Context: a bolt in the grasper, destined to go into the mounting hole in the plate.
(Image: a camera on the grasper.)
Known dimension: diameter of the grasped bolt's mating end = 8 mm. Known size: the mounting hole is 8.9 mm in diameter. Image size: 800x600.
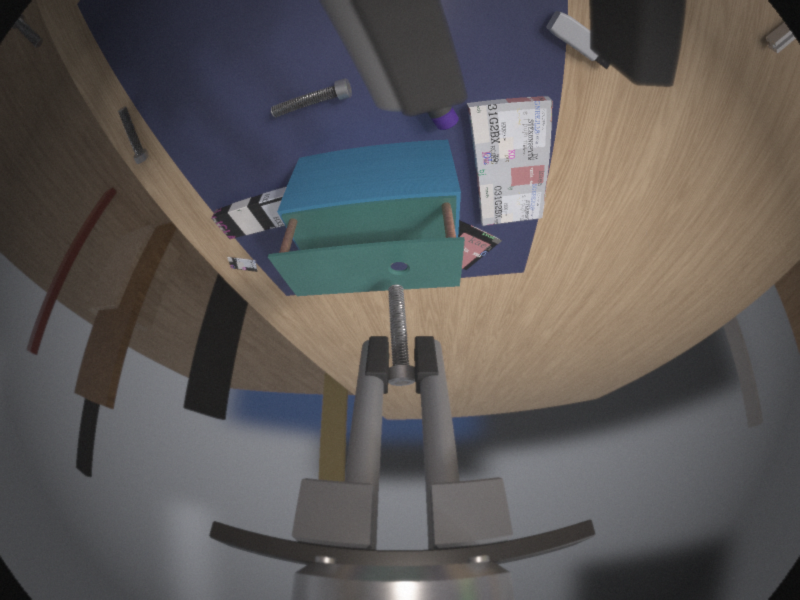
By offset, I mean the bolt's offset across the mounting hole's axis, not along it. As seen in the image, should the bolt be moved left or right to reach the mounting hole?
Right

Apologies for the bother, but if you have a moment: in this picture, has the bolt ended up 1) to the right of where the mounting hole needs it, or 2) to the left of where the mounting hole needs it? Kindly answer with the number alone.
2

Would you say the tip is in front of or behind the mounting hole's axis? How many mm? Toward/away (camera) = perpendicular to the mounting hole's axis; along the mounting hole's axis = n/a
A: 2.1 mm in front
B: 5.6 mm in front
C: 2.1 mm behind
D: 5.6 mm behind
D

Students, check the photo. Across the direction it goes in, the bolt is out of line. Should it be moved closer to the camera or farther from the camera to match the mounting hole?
Closer

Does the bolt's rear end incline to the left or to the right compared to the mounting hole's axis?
Right

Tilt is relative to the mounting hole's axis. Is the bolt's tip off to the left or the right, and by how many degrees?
The left, 3°

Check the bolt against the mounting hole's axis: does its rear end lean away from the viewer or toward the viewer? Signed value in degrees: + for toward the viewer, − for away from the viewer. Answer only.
0

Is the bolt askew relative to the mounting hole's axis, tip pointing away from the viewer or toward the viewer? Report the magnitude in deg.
0°

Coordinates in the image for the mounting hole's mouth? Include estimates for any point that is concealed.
[399, 268]

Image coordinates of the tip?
[395, 288]

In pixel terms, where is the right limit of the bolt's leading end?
[403, 287]

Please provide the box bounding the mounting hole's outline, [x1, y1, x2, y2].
[390, 263, 407, 273]

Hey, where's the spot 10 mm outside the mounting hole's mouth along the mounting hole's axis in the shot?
[399, 285]

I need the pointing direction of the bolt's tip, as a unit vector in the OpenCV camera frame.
[-0.06, -0.86, 0.50]

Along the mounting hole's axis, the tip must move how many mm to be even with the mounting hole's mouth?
8.3 mm

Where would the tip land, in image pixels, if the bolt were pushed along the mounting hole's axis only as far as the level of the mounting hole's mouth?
[395, 274]

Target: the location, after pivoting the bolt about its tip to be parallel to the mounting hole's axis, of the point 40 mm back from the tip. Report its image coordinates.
[395, 364]
